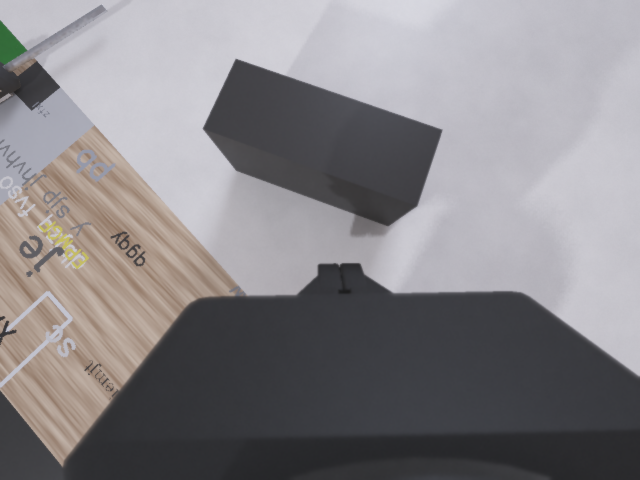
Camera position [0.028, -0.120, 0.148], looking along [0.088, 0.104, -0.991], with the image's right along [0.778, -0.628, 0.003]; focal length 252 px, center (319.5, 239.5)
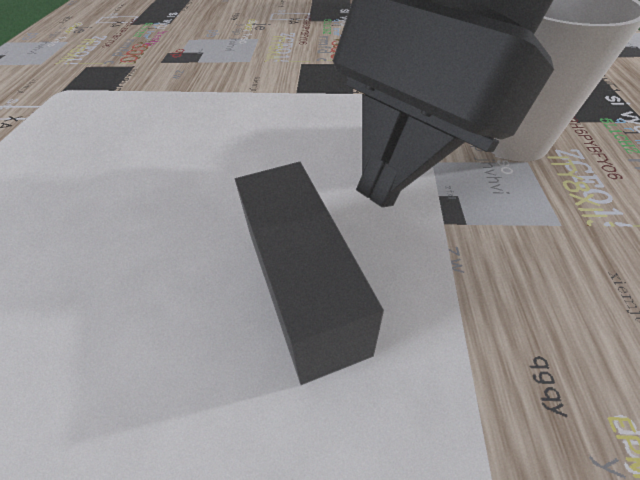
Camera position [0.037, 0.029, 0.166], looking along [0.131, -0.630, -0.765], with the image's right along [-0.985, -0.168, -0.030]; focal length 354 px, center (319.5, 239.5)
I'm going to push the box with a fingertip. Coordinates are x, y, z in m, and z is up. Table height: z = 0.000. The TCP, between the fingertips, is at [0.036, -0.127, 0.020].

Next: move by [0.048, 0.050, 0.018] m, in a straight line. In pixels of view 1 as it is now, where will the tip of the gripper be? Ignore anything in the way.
[353, 125]

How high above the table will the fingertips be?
0.039 m

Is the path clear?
No

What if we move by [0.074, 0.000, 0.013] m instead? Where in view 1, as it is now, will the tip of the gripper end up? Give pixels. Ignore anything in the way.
[462, 175]

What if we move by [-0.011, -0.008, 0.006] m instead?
[332, 303]
